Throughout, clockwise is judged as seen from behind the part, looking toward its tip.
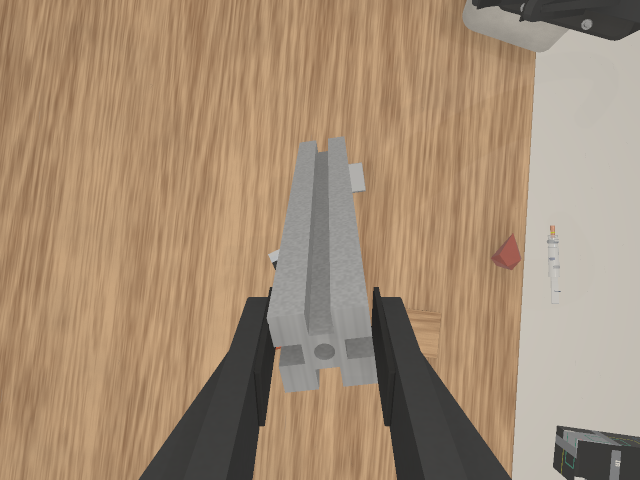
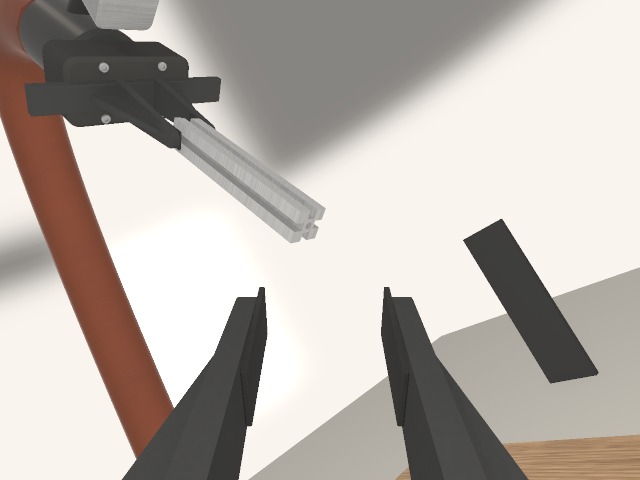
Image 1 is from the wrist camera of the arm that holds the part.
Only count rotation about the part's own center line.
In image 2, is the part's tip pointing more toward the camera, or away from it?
Toward
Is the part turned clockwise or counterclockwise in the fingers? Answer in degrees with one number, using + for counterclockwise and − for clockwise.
8
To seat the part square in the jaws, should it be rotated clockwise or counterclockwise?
Clockwise
